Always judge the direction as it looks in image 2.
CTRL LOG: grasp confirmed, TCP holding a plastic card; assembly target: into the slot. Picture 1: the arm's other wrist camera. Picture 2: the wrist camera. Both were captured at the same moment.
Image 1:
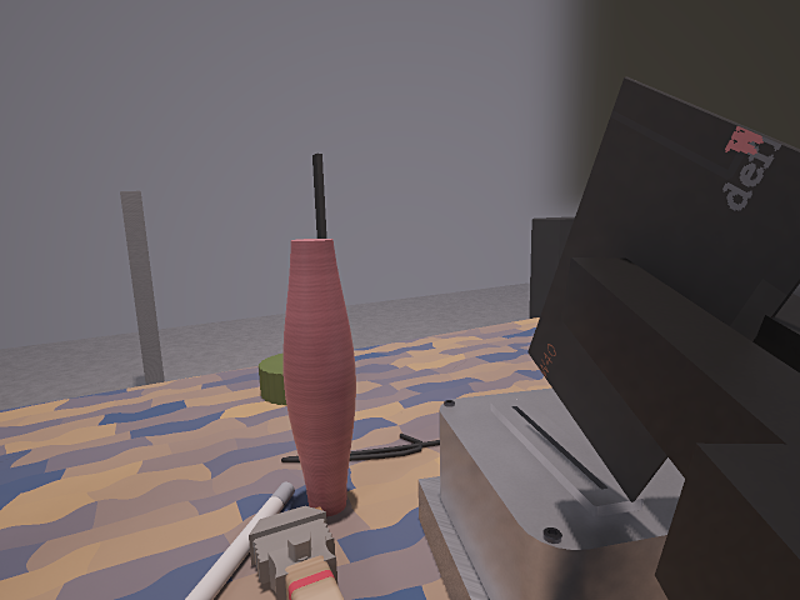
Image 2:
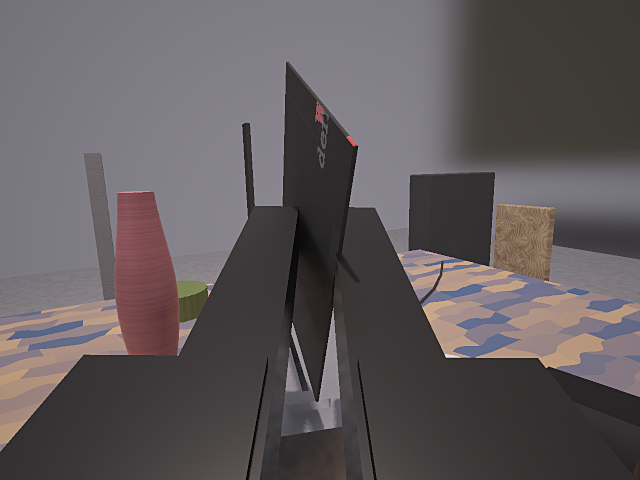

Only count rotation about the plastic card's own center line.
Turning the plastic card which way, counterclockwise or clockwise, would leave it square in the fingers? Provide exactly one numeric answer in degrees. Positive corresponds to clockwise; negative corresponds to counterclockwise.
16
